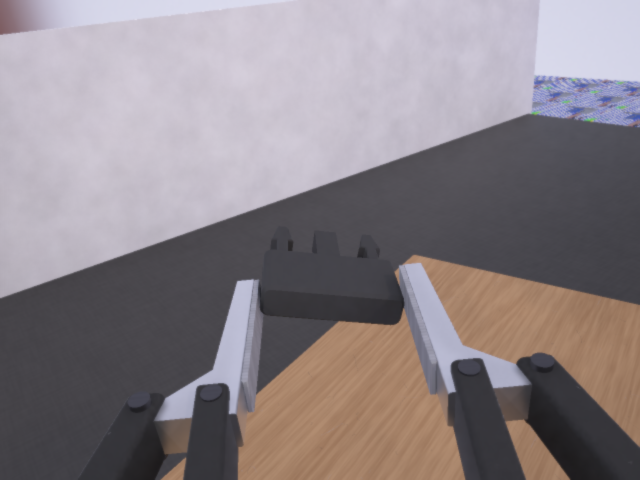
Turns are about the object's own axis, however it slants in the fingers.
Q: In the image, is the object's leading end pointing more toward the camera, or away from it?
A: Away

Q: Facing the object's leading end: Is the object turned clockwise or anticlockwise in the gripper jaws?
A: Anticlockwise
